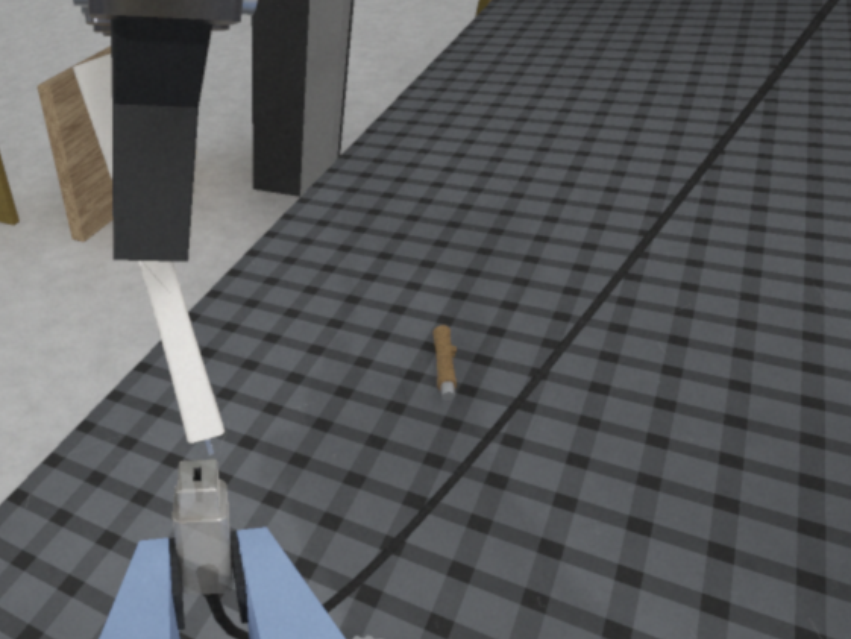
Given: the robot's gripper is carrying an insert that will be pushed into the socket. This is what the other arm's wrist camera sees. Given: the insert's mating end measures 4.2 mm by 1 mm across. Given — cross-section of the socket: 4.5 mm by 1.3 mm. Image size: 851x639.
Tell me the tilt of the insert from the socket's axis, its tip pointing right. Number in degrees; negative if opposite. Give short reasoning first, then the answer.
Tip at (210, 449)
50 mm back along its center line: (129, 167)
If it were straight, that would be at (185, 155)
The difference has a component of 56.9 px left
At about 6.83 px/mm, that's 56.9 / 6.83 = 8.3 mm
Its rear end leans asin(8.3 / 50) = 10° that way, so its tip points right
=> 10
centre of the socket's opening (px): (197, 474)
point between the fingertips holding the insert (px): (148, 241)
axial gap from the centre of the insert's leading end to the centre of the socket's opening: 5.4 mm
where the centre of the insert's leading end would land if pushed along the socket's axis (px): (212, 472)
